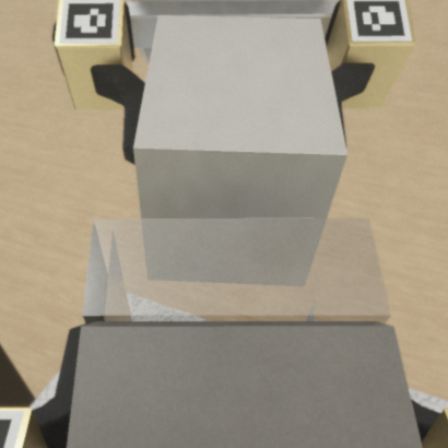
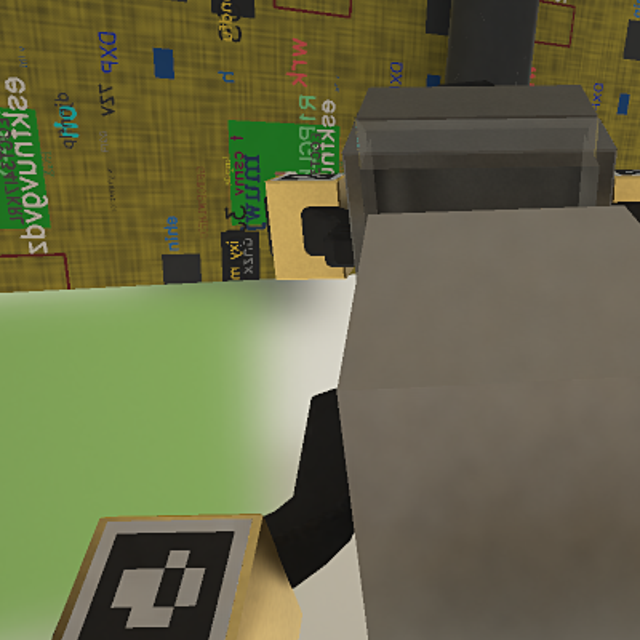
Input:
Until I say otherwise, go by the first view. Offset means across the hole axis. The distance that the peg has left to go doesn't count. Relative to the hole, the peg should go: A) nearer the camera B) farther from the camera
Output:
B

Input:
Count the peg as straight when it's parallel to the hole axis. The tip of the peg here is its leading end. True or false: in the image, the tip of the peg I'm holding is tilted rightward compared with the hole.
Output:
False

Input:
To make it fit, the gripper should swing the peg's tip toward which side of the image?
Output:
Right

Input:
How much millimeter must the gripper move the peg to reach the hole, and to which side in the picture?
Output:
2.7 mm to the left

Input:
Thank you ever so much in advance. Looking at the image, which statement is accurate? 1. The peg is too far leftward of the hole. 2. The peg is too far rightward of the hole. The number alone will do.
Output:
2

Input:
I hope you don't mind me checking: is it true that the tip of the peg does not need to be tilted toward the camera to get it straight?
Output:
Yes

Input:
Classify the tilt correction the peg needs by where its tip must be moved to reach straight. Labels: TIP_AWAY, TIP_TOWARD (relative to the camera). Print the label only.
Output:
TIP_AWAY
